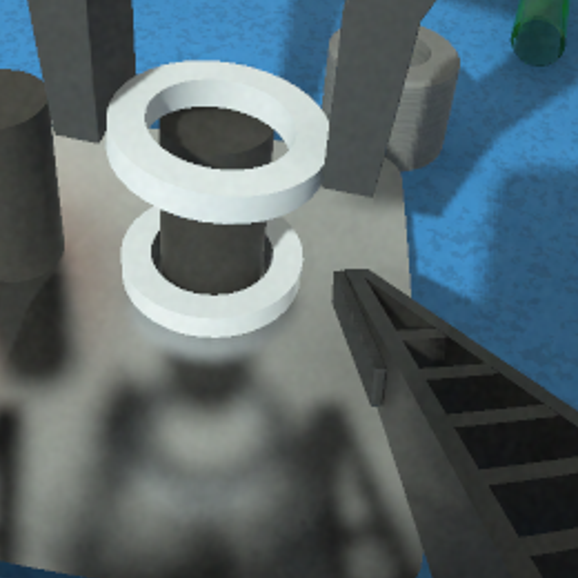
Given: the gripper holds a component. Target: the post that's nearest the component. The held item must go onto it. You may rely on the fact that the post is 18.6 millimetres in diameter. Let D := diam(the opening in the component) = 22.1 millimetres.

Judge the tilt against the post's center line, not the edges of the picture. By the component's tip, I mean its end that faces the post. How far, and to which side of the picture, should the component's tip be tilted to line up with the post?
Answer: 5° to the right

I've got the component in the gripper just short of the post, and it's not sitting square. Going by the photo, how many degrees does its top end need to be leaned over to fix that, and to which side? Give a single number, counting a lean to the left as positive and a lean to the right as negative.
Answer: 5°

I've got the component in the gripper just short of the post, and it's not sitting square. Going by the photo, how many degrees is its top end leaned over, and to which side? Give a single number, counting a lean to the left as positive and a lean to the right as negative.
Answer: -5°

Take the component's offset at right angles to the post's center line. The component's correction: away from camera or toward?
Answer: Away from the camera.
